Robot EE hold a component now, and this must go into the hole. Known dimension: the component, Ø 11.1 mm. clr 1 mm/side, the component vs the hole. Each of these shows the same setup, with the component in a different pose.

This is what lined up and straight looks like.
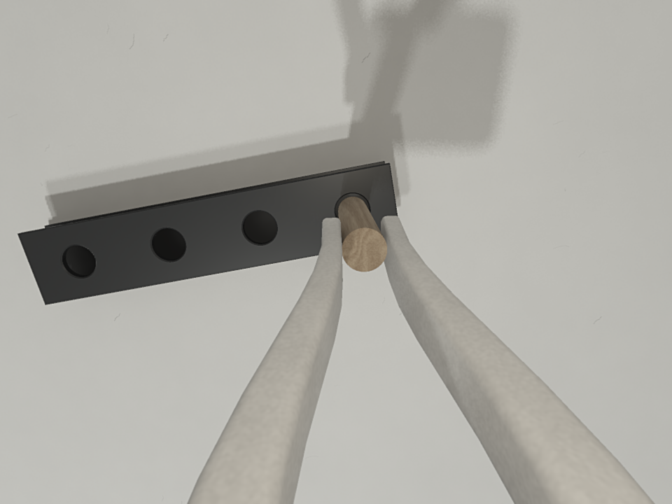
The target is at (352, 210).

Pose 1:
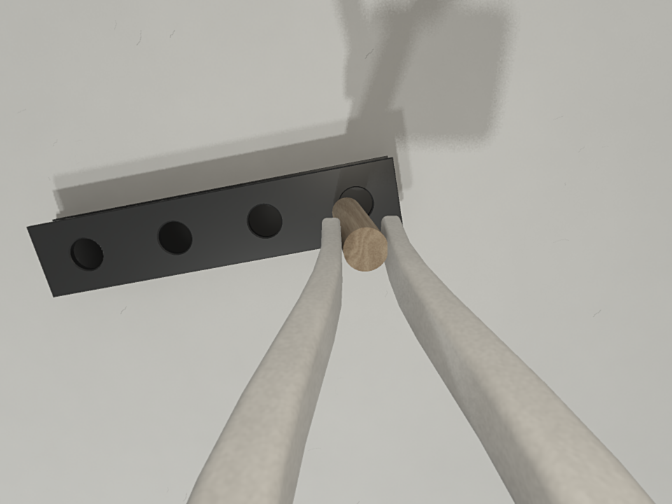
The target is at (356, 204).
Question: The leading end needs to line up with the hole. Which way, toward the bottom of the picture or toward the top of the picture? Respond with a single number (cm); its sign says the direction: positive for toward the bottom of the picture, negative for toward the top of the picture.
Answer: -0.23

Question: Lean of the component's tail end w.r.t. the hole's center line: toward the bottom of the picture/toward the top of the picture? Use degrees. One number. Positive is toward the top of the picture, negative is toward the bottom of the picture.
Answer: 0

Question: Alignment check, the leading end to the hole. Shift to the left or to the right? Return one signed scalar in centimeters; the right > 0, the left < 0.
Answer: 0.38

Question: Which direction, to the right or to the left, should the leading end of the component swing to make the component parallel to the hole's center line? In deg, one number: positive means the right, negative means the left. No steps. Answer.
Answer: 2

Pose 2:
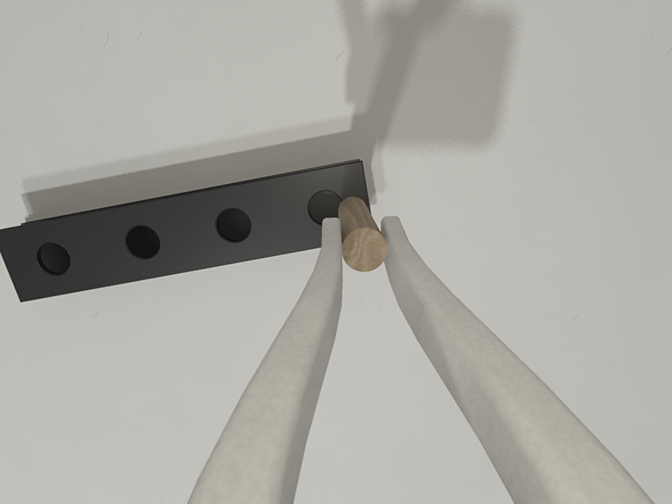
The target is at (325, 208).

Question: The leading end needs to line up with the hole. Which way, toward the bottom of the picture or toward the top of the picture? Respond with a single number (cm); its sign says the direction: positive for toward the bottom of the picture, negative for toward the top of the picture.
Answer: -0.09

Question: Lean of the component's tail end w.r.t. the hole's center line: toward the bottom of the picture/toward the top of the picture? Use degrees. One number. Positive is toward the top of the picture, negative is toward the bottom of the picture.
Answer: 0

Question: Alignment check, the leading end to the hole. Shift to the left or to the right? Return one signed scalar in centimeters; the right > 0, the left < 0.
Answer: -1.03

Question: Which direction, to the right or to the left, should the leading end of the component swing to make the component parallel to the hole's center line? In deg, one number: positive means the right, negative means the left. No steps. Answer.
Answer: 0

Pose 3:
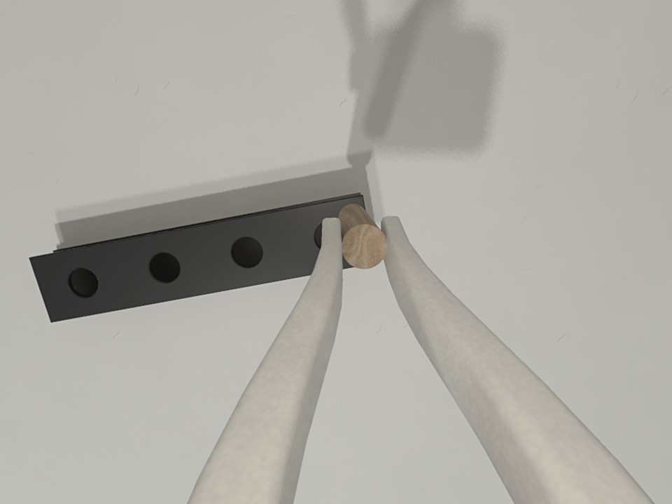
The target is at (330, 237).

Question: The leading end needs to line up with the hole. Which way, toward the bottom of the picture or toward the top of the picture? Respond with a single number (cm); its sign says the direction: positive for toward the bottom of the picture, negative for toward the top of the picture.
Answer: 1.00

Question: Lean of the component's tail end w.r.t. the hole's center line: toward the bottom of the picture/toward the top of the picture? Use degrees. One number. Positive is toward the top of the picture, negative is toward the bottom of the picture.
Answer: 0

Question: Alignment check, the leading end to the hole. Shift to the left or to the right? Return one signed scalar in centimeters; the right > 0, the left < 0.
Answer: -0.88

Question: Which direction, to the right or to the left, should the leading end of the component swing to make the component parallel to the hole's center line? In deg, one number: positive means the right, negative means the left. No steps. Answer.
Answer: 0

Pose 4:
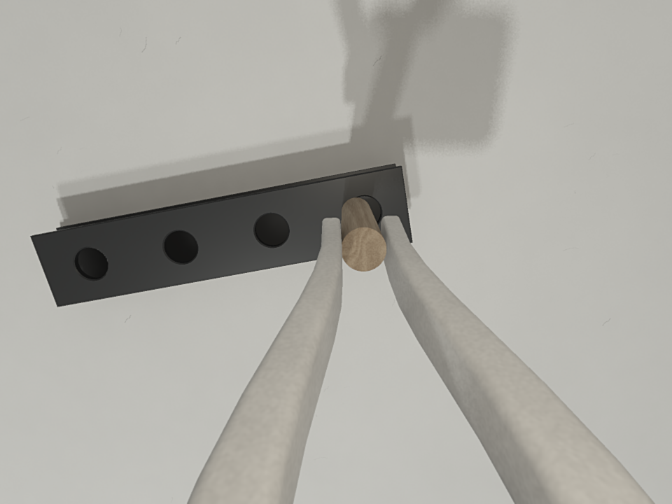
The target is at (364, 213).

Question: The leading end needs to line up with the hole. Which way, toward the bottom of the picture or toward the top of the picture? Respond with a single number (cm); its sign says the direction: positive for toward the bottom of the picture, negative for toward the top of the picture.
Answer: 0.07

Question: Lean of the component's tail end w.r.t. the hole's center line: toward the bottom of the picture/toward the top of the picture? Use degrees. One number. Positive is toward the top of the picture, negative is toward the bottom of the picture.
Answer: 0

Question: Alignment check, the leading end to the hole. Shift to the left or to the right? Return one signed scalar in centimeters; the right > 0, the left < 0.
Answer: 0.32

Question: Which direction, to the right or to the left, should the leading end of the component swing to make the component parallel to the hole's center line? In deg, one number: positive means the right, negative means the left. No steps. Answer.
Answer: -1

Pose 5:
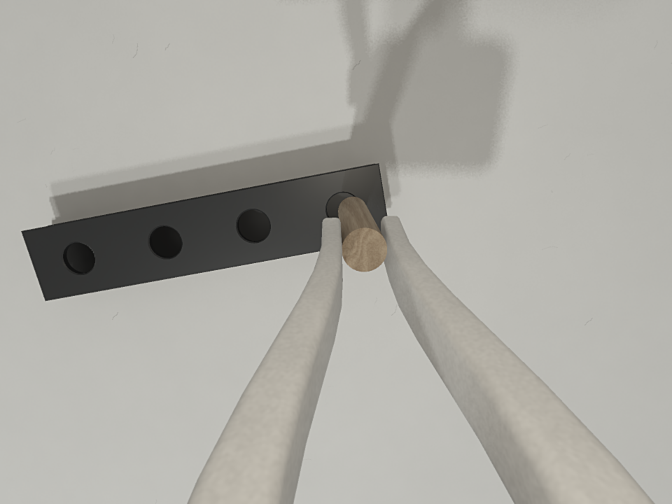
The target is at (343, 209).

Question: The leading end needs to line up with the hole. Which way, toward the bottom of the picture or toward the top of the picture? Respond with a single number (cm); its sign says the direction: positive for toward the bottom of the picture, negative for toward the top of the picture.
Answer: 0.00

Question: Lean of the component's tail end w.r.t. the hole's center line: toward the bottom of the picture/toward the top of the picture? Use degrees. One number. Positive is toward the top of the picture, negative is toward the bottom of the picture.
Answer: -3

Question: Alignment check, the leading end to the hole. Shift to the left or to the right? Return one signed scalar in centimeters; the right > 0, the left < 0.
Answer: -0.35

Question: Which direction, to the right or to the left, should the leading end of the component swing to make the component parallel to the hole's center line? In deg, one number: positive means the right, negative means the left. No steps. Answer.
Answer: 1

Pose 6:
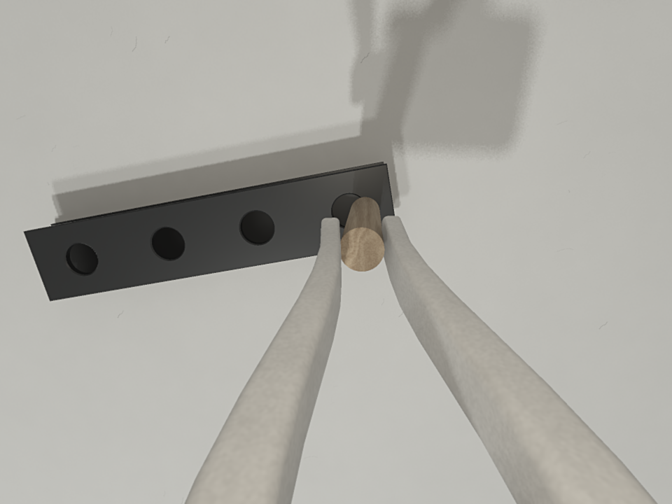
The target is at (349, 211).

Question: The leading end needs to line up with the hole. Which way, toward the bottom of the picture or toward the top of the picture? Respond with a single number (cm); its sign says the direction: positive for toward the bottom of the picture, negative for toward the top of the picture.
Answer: 0.00

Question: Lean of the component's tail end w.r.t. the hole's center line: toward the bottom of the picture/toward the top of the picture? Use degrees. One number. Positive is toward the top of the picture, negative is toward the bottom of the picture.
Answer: 0

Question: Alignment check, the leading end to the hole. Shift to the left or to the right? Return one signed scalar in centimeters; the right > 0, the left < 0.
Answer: -0.60

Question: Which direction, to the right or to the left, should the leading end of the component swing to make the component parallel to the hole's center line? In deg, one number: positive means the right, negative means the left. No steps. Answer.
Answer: -3

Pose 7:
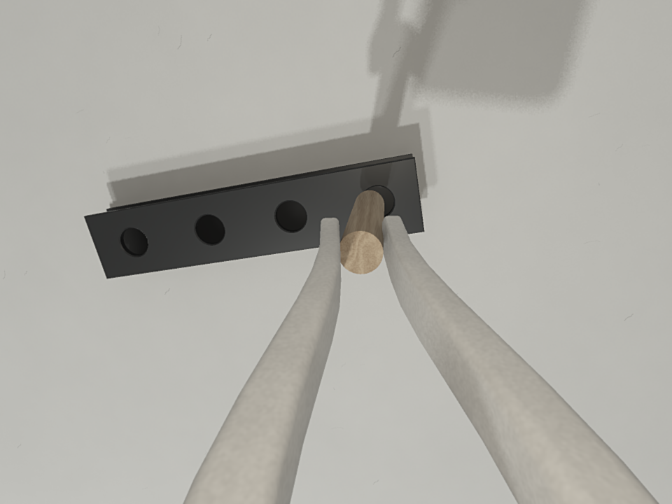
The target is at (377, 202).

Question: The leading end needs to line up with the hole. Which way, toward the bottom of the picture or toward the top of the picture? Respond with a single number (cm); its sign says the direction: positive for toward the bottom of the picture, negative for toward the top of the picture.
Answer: 0.11

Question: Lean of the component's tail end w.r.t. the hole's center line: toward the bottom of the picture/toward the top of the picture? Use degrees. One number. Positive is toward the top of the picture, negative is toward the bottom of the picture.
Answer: 0

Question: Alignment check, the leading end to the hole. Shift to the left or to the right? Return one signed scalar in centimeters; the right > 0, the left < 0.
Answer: 0.29

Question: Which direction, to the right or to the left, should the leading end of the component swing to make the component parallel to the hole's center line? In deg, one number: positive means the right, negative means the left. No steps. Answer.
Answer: 0
